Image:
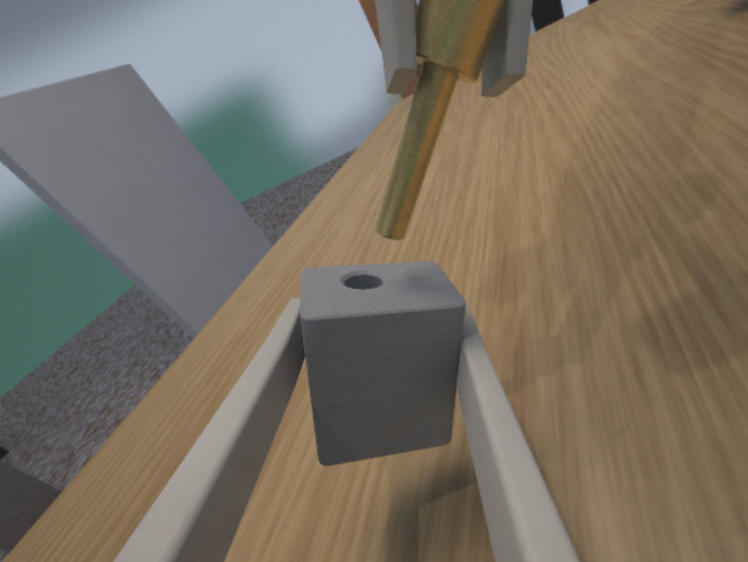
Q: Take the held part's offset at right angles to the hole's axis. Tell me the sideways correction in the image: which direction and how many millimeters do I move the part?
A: Left, 7.5 mm

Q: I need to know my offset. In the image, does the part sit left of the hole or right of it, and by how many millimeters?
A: Right of it, 7.5 mm

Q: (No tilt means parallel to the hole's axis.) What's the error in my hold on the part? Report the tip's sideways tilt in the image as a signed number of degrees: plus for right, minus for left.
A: -17°
